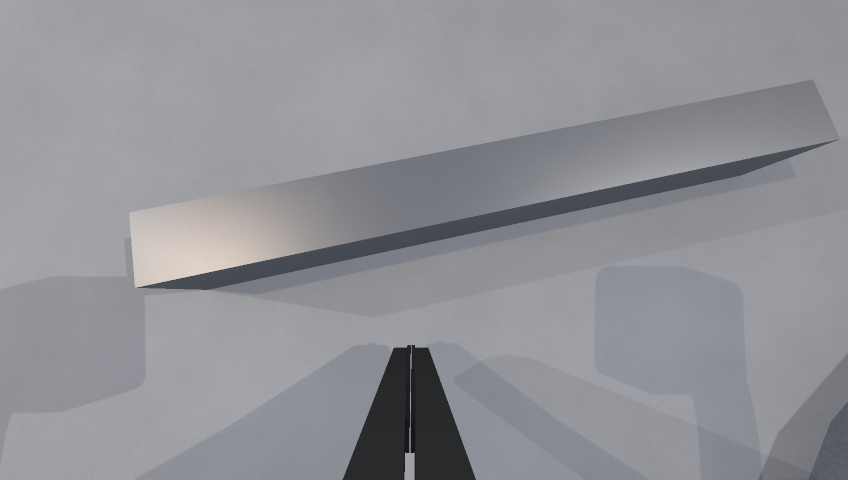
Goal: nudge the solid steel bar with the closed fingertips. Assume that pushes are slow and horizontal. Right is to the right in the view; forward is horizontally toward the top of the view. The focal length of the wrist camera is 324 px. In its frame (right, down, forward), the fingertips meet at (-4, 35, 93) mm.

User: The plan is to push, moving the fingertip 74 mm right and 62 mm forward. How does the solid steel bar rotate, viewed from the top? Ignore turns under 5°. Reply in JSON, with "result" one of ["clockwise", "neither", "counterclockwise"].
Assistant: {"result": "counterclockwise"}
